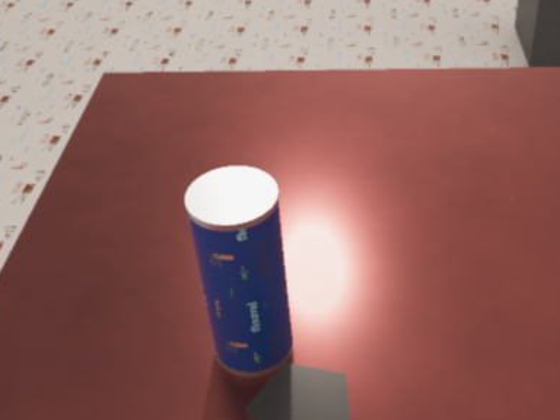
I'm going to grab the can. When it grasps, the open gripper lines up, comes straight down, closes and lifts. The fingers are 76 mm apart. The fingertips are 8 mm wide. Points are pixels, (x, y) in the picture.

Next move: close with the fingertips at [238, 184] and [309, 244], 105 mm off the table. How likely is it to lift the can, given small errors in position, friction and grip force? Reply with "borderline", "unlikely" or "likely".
unlikely
